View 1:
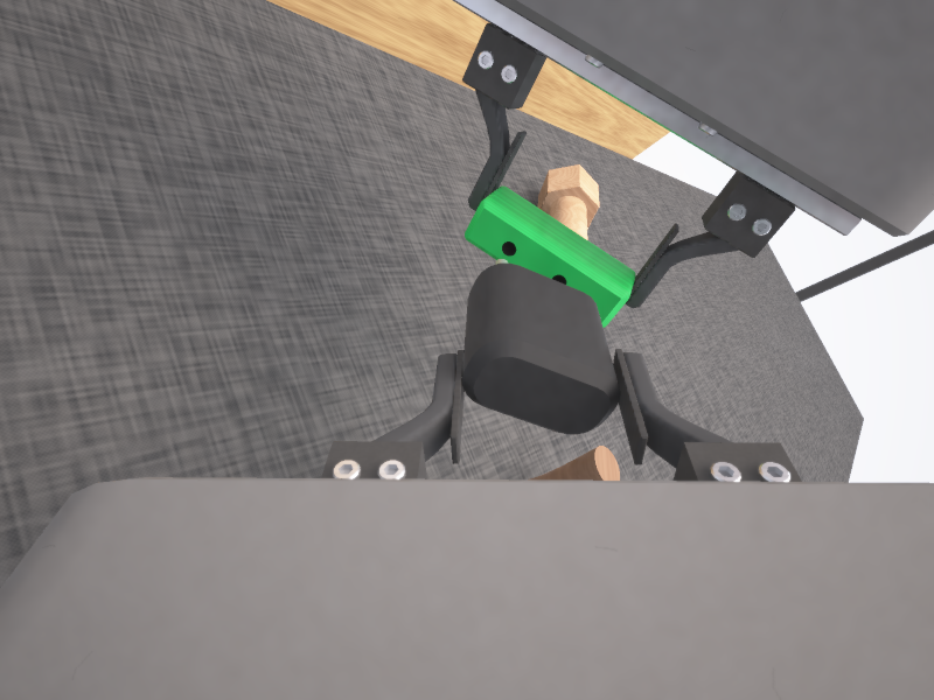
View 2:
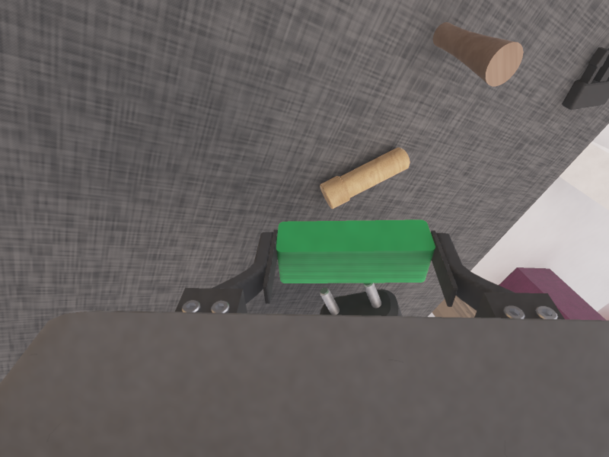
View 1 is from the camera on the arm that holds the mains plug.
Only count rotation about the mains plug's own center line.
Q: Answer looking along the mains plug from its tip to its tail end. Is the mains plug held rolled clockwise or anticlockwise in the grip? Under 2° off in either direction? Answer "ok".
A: anticlockwise
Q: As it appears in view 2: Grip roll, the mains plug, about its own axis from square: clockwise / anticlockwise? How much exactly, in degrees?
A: 26° anticlockwise
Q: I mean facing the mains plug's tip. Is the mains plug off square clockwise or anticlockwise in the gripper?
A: anticlockwise
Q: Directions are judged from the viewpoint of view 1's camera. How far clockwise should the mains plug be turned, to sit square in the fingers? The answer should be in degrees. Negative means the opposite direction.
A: -26
